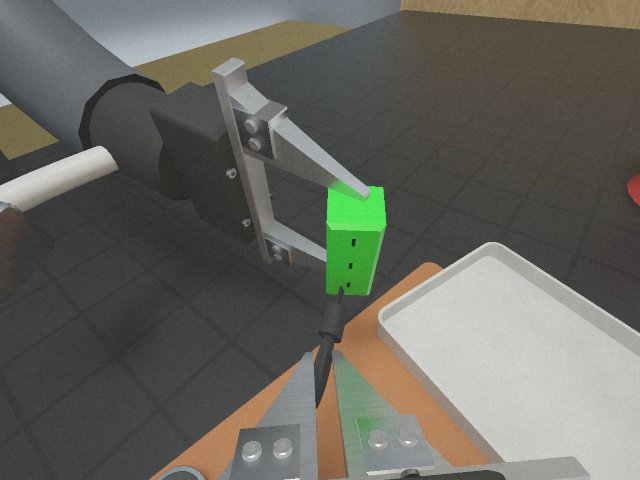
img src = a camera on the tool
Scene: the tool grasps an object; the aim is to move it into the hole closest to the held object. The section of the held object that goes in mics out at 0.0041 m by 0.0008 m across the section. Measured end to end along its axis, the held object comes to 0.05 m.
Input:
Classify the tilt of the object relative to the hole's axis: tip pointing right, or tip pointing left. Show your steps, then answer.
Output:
Tip at (342, 288)
30 mm back along its center line: (325, 353)
If it were straight, that would be at (341, 355)
The difference has a component of 16.0 px left
At about 2.51 px/mm, that's 16.0 / 2.51 = 6.4 mm
Its rear end leans asin(6.4 / 30) = 12° that way, so its tip points right
Answer: right
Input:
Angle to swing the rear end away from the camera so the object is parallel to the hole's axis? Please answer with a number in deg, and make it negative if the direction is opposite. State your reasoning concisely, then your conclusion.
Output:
Tip at (342, 288)
30 mm back along its center line: (325, 353)
If it were straight, that would be at (341, 355)
The difference has a component of 0.3 px closer to the camera
At about 0.77 px/mm, that's 0.3 / 0.77 = 0.4 mm
Its rear end leans asin(0.4 / 30) = 1° that way, so its tip points farther from the camera
Answer: 1
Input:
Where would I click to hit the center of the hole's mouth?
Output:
(348, 285)
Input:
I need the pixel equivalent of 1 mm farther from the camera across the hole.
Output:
1.1
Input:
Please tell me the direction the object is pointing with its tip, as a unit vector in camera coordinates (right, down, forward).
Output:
[0.25, -0.78, 0.57]
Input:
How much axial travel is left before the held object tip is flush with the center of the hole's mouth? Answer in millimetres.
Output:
0.7 mm
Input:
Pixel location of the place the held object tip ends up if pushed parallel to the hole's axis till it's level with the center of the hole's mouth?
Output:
(342, 286)
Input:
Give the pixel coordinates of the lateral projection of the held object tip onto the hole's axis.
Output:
(348, 286)
